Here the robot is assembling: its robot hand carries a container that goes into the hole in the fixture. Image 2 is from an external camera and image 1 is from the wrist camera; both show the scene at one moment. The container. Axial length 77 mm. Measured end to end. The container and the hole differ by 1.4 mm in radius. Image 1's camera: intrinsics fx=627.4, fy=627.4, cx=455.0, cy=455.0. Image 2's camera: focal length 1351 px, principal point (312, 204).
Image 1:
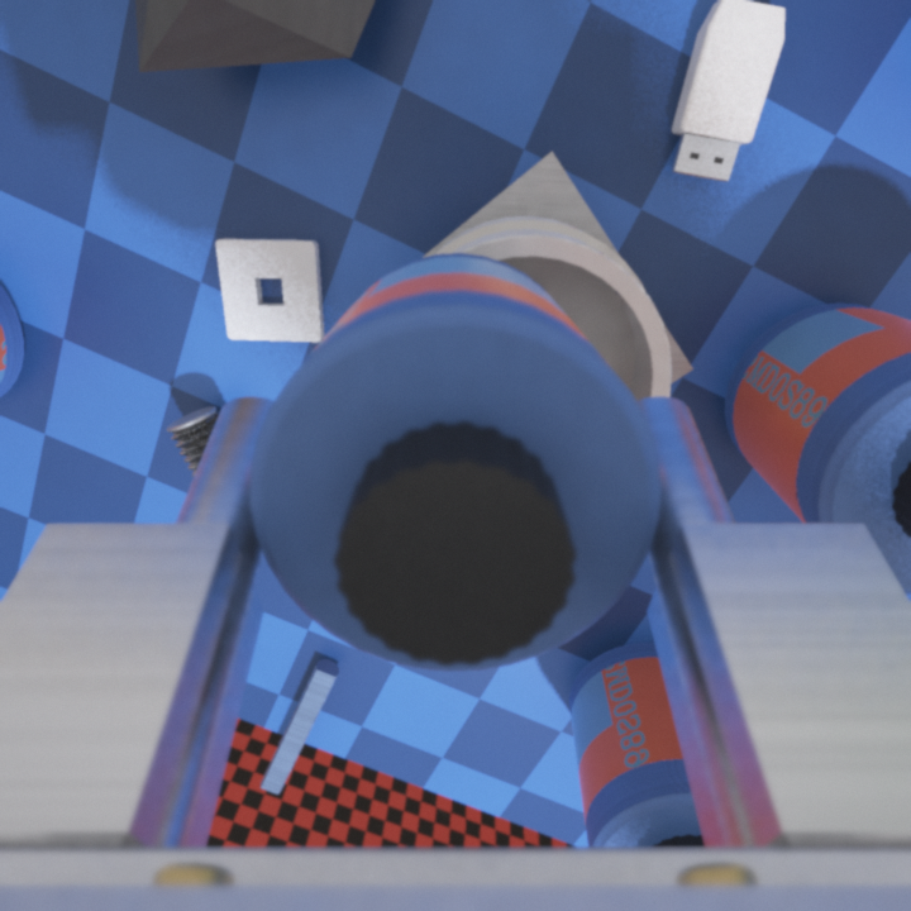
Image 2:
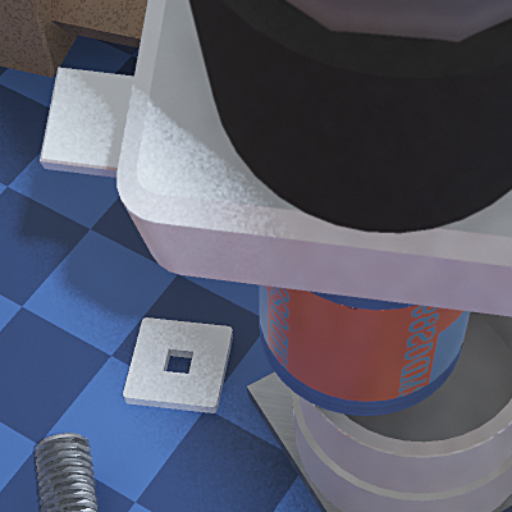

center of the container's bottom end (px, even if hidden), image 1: (455, 378)
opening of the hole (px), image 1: (524, 387)
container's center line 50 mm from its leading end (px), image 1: (455, 471)
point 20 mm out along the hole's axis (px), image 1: (527, 417)
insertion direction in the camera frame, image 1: [0.07, -0.39, 0.92]
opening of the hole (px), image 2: (418, 345)
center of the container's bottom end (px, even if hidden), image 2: (360, 328)
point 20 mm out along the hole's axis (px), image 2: (420, 303)
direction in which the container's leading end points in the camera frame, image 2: [-0.03, 0.60, 0.80]
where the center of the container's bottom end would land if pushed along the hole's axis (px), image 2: (360, 332)
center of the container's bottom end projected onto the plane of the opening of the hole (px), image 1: (456, 376)
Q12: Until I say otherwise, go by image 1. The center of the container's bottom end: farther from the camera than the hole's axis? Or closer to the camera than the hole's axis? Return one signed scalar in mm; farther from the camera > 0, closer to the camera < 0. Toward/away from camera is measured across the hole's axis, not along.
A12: -1.9
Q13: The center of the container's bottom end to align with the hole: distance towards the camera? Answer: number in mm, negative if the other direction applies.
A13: -1.9
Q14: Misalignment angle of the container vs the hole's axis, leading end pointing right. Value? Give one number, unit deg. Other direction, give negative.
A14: -4
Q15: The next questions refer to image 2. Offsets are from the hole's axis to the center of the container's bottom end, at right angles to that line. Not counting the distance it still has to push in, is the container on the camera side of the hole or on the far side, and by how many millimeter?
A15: On the far side, 3.5 mm.
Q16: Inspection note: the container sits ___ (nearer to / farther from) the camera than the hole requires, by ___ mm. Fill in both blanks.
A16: Farther from, 3.5 mm
